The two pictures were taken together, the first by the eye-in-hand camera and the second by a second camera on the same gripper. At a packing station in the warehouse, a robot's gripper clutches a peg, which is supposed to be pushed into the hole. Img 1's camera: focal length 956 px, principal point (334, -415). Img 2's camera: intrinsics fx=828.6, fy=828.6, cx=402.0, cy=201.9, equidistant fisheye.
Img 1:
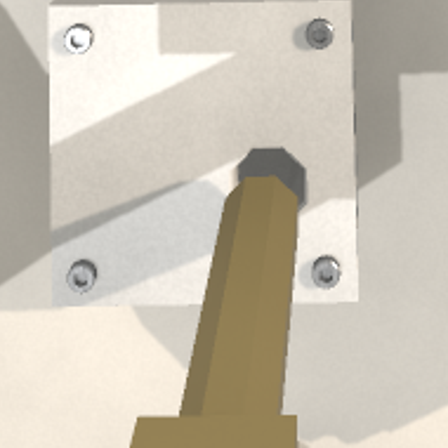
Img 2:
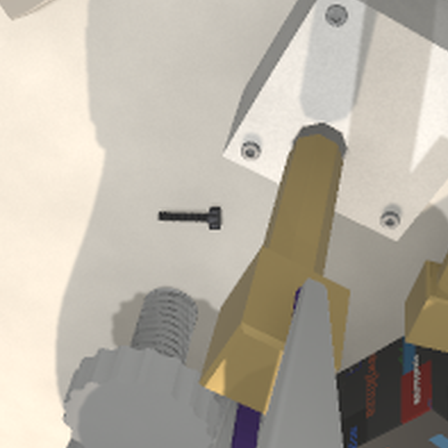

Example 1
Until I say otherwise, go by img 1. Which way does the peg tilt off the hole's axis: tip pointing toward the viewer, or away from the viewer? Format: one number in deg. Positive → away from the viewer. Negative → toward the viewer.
-3

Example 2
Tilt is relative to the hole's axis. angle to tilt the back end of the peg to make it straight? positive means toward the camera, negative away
+3°

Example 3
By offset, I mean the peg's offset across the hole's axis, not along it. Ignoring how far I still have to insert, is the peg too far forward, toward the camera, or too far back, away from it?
It's too far back.

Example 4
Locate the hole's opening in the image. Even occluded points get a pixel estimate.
(268, 187)

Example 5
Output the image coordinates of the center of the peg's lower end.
(261, 212)

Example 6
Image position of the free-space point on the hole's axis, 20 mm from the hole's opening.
(256, 262)

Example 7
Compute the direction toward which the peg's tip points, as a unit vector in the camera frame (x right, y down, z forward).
[0.02, 0.00, 1.00]

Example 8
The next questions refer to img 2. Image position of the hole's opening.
(319, 147)

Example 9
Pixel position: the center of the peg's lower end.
(315, 157)

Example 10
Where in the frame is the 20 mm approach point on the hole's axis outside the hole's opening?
(312, 195)

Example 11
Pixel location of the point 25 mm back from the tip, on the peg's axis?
(301, 220)

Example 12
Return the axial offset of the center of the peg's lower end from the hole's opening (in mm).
6.0

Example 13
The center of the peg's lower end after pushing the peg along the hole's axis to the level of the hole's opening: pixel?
(318, 143)

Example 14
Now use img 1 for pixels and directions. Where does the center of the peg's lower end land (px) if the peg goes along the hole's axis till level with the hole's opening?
(265, 192)
